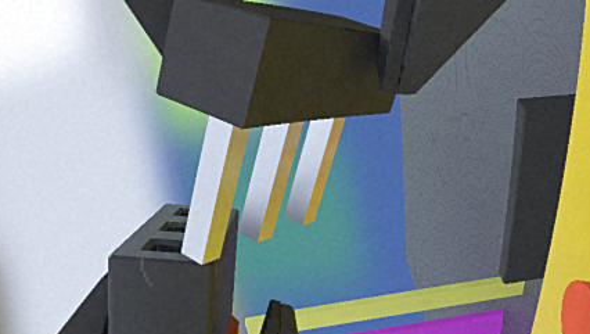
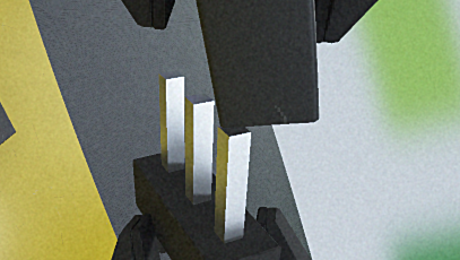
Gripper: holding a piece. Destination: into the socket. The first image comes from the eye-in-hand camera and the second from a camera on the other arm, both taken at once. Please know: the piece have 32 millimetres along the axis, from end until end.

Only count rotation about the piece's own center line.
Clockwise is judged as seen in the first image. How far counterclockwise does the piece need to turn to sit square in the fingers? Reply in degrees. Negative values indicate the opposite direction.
33

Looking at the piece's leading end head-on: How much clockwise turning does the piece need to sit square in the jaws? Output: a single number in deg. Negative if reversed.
33

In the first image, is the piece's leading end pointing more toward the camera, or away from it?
away

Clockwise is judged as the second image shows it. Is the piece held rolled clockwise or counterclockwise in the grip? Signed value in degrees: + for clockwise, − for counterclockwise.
-33

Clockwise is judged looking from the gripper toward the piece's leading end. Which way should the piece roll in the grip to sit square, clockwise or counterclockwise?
counterclockwise
